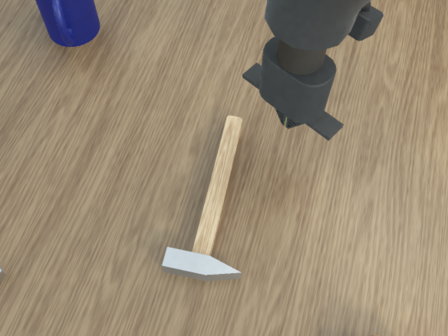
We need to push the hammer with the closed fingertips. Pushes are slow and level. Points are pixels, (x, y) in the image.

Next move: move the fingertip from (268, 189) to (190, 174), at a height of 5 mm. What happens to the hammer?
It slides, and turns counterclockwise by about 25° (seen from above).

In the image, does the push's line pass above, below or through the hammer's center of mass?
Above it

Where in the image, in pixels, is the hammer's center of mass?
(198, 254)

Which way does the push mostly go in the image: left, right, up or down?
left
